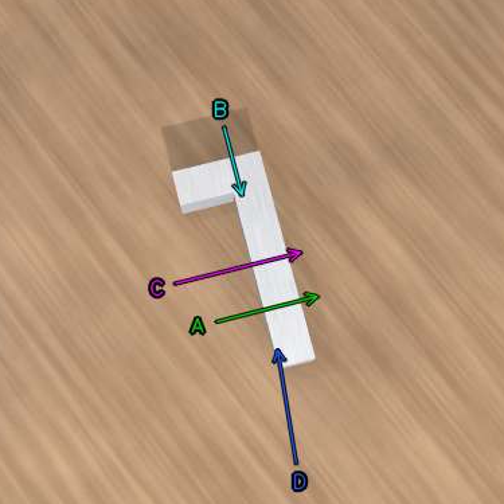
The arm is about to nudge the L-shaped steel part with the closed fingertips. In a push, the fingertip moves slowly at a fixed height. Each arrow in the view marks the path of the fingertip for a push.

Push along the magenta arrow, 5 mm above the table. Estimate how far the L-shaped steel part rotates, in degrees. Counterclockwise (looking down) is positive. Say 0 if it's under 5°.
33
